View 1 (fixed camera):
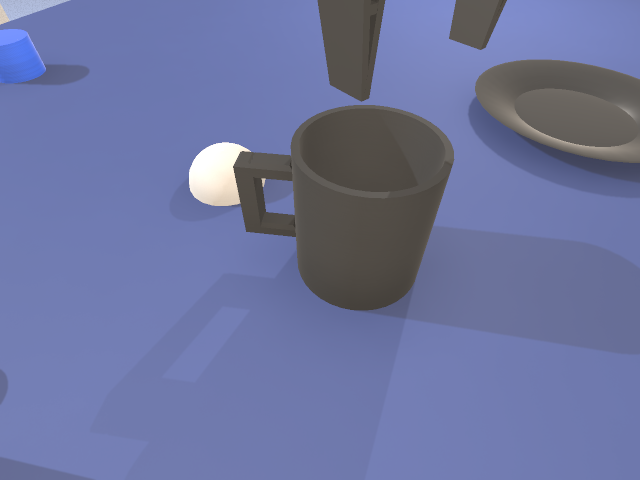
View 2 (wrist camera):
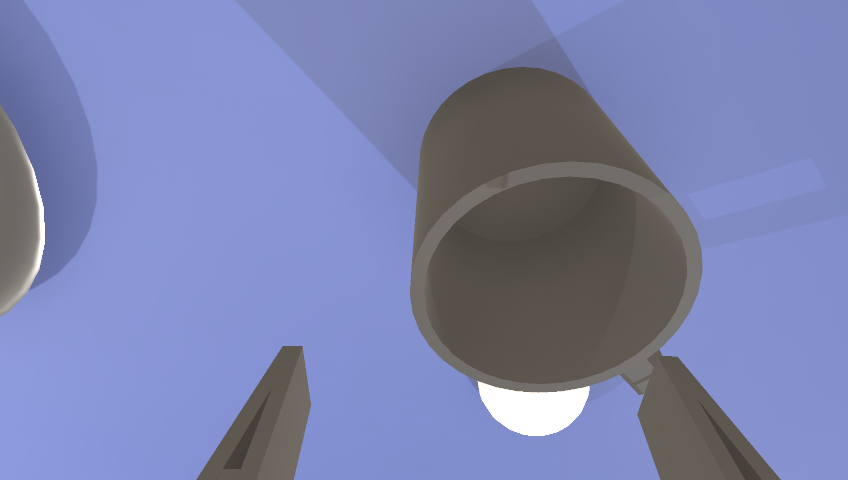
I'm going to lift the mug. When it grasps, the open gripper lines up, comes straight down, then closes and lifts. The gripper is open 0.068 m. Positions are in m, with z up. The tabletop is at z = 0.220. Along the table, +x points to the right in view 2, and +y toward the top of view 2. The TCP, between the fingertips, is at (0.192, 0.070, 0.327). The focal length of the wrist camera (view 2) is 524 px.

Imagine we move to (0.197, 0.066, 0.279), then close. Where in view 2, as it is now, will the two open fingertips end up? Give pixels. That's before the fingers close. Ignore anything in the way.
(362, 257) and (605, 263)

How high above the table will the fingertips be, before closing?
0.059 m

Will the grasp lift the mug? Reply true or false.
true
